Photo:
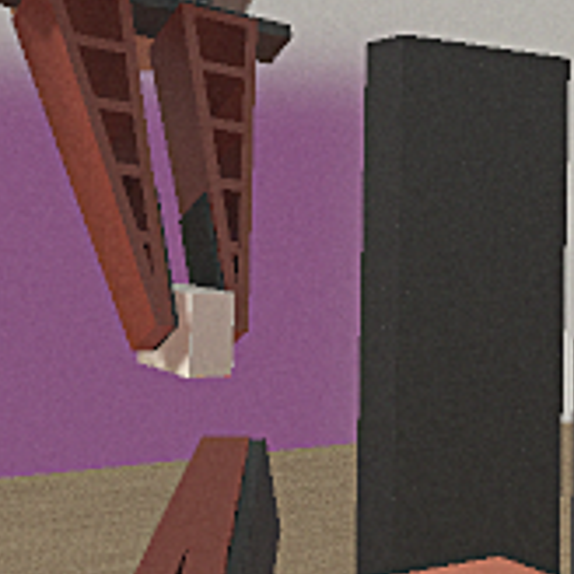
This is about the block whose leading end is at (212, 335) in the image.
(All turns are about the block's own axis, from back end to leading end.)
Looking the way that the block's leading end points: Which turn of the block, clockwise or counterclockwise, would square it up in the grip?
counterclockwise
